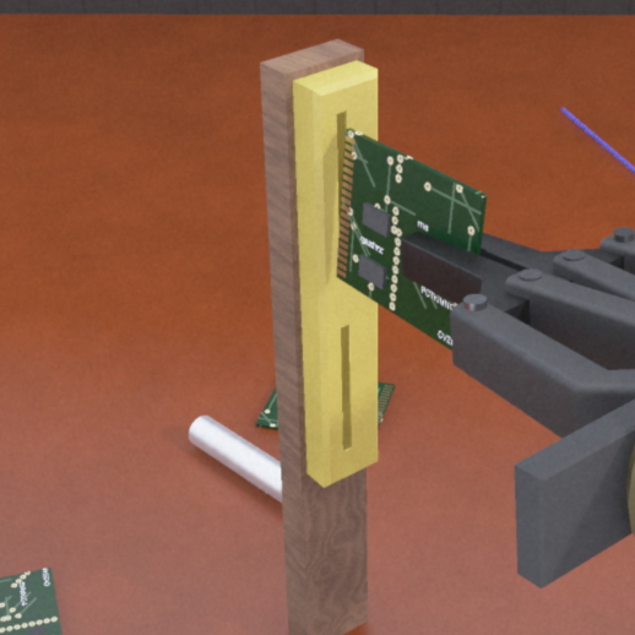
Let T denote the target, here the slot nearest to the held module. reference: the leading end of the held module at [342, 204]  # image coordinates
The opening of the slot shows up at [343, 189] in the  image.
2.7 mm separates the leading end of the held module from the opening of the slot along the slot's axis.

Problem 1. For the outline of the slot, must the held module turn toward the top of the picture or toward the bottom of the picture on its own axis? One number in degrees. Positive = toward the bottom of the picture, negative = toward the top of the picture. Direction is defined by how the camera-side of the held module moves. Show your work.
Across its leading end, its midline runs from [338, 275] to [347, 128]
Matched to the slot, that would run from [343, 273] to [341, 130]
So it's rolled about 5° toward the top of the picture
=> 5

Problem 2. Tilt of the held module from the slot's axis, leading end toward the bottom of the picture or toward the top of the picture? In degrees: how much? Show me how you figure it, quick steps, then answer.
Leading end at [342, 204]
20 mm back along its center line: [395, 233]
If it were straight, that would be at [395, 233]
The difference has a component of 0.0 px toward the bottom of the picture
At about 4.24 px/mm, that's 0.0 / 4.24 = 0.0 mm
Its back end leans asin(0.0 / 20) = 0° that way
=> 0°

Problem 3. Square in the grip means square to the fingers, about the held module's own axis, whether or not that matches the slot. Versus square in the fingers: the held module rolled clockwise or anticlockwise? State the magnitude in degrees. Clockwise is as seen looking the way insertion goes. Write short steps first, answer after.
Across its leading end, its midline runs from [338, 275] to [347, 128]
Square in the fingers, that would run from [343, 273] to [341, 130]
So it's rolled about 5° clockwise
=> 5° clockwise

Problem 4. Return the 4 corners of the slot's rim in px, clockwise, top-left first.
[337, 114], [346, 111], [348, 259], [339, 263]

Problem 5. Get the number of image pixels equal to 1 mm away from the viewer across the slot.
2.8

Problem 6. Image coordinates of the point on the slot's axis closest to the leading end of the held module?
[349, 193]

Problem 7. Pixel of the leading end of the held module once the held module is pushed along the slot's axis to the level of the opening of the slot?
[336, 200]
